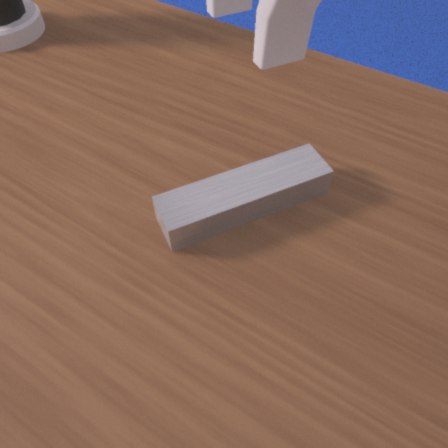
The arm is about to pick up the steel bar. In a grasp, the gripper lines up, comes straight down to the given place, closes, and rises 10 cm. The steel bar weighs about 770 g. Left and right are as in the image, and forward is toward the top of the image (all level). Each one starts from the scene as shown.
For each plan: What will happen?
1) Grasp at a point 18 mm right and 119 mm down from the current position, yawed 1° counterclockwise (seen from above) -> A finger hits the steel bar on the way in.
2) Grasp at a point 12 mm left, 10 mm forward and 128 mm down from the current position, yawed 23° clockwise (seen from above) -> A finger hits the steel bar on the way in.
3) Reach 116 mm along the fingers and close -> It's held firmly, and lifts cleanly.
